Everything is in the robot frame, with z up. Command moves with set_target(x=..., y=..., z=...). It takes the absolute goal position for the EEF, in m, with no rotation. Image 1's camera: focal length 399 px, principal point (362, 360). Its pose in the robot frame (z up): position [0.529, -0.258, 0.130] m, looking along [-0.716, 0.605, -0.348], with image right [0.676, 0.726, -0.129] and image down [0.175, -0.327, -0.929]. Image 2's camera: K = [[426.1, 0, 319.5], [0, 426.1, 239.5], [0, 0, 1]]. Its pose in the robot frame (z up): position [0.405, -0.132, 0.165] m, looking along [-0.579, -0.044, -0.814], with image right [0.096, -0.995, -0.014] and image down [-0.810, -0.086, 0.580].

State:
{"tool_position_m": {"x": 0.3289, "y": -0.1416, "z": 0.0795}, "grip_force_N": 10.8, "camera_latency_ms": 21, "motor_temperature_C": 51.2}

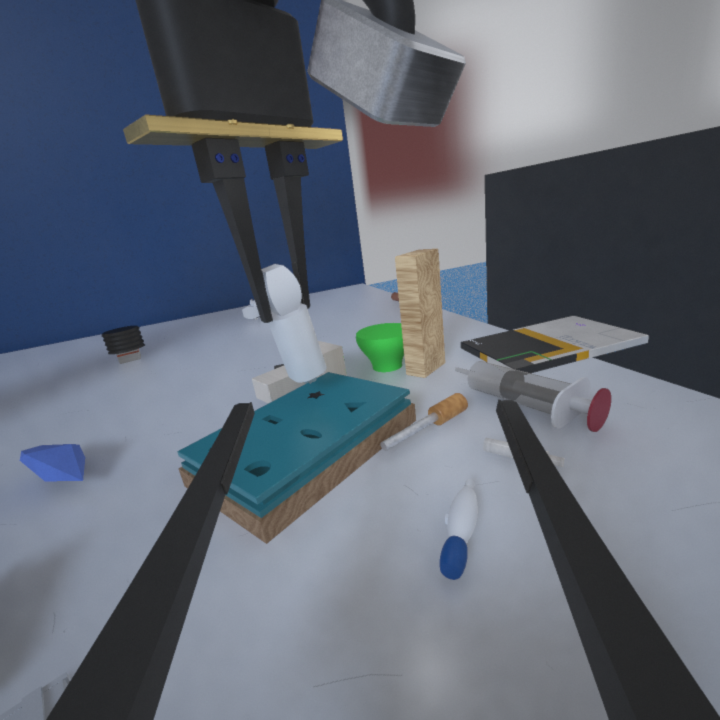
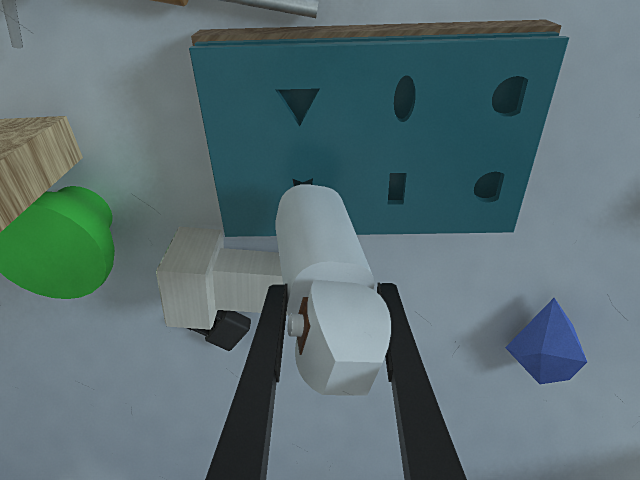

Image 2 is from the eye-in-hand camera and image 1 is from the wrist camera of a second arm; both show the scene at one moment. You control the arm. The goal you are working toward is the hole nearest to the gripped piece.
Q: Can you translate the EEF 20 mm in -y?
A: set_target(x=0.3289, y=-0.1616, z=0.0795)
